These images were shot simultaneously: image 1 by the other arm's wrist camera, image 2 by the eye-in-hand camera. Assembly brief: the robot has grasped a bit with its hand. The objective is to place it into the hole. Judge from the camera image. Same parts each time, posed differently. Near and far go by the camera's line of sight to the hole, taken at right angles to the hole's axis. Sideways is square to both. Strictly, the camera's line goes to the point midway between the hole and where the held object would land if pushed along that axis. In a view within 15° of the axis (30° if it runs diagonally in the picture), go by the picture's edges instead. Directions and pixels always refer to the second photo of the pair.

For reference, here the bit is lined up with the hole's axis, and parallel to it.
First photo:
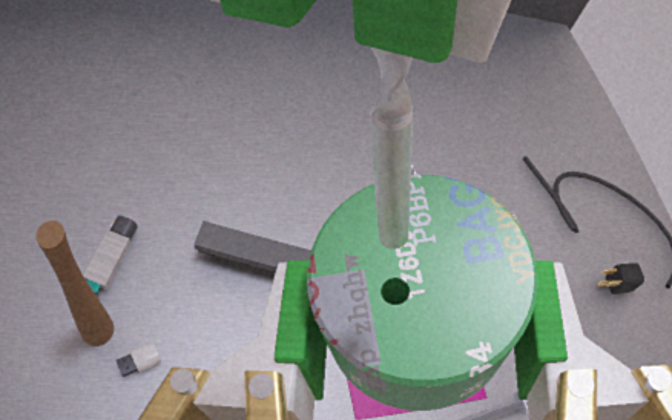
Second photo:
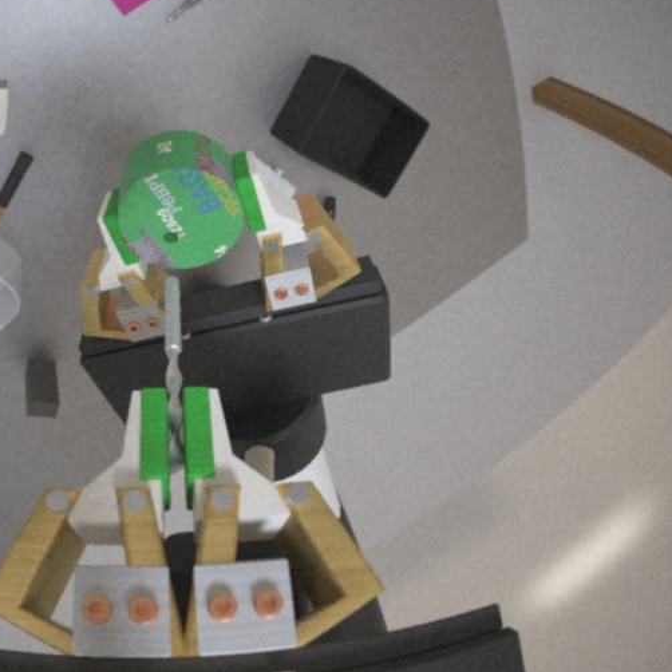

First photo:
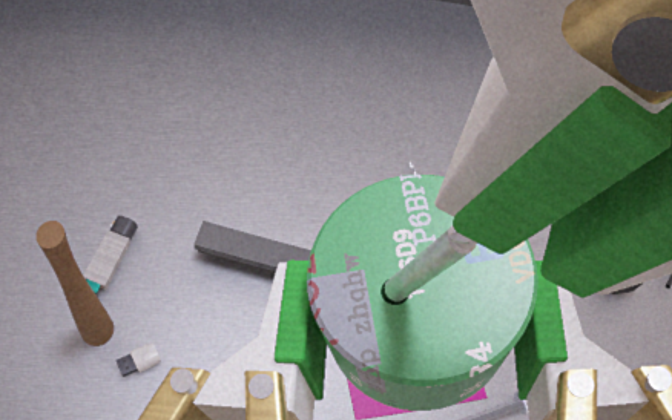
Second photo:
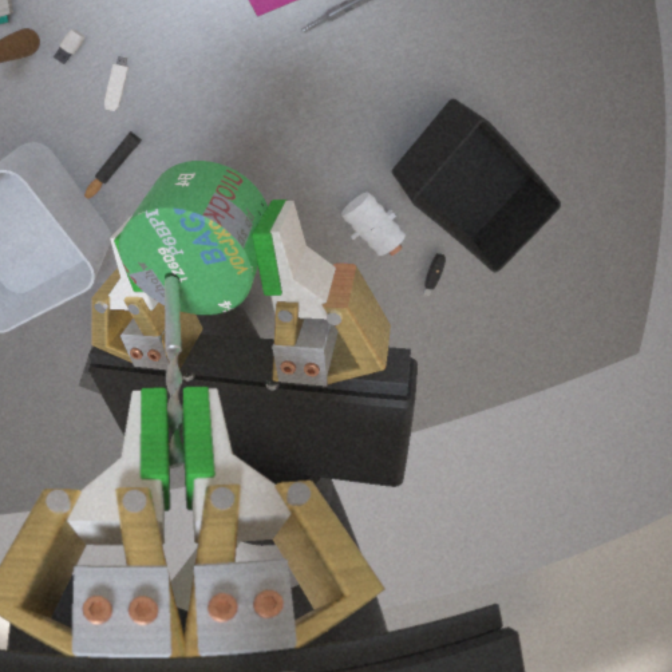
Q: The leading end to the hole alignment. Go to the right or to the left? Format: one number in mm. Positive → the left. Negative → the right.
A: 0
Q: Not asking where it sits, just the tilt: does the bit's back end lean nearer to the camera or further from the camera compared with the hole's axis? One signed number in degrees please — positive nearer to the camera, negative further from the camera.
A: 8
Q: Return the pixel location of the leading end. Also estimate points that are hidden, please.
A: (171, 280)
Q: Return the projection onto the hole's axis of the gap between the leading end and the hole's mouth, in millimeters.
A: 1

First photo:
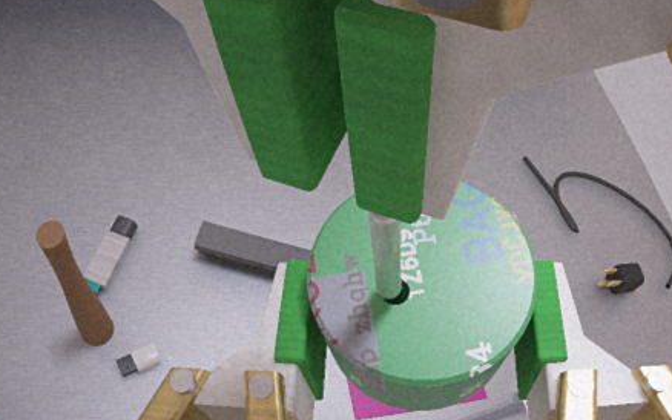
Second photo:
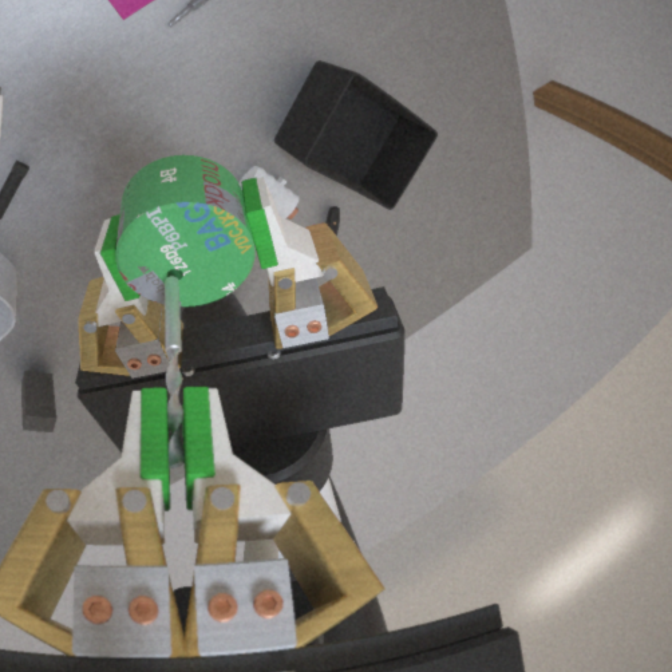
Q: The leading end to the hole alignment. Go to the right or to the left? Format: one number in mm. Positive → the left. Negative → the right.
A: -1
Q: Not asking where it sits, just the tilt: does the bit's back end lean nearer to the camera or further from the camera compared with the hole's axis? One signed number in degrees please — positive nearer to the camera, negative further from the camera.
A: 0
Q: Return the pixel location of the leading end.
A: (171, 280)
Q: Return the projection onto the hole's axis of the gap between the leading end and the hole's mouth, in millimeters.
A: 2

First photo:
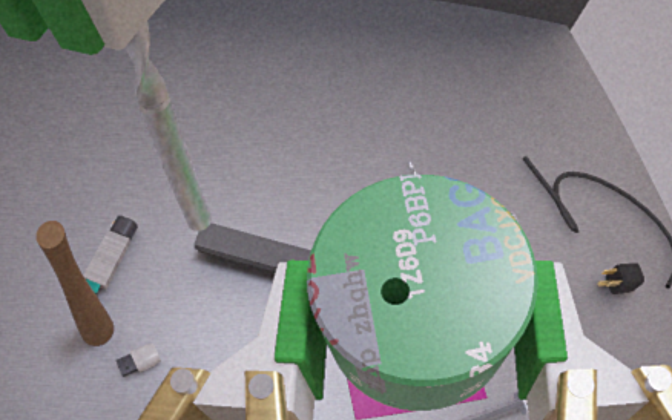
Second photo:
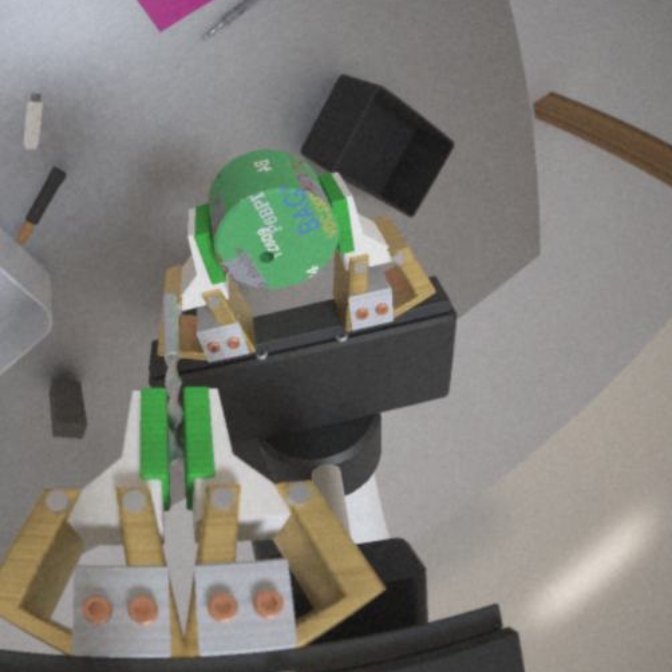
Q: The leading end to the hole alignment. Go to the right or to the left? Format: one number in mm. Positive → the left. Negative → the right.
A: -32
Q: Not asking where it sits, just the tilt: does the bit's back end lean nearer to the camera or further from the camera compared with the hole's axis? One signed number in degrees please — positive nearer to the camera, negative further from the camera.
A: 6
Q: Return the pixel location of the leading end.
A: (169, 297)
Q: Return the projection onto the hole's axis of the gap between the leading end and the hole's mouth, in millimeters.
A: 13

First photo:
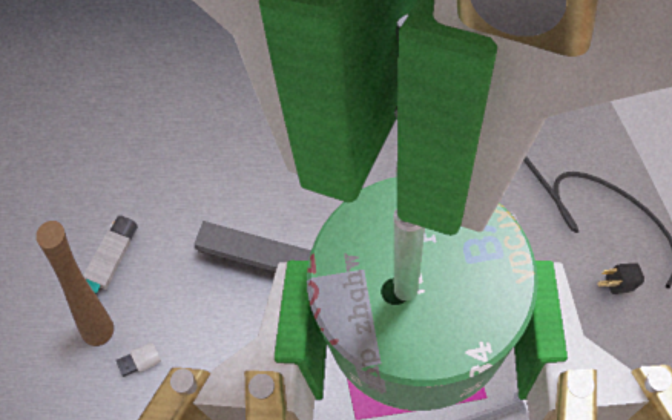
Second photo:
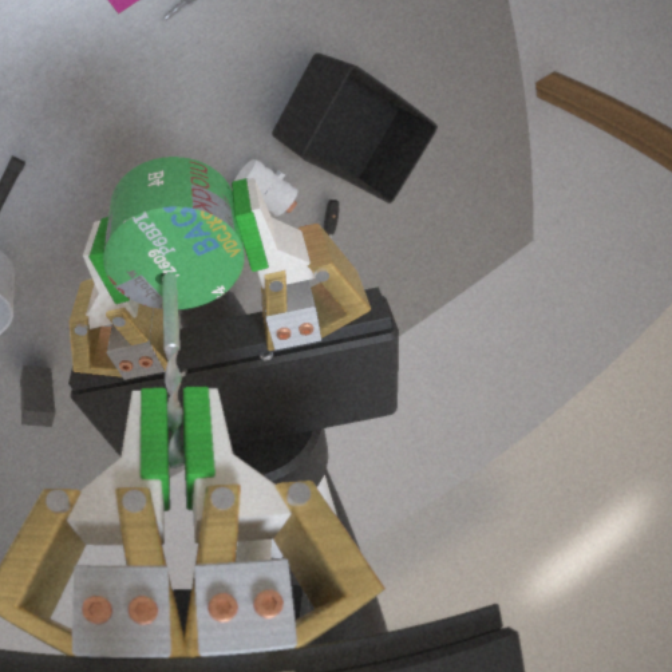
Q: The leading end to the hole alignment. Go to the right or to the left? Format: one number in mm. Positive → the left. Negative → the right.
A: 2
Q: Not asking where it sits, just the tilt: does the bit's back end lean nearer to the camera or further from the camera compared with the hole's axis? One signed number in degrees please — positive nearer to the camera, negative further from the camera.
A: 0
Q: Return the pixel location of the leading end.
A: (169, 277)
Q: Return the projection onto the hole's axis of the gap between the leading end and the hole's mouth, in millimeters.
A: 0
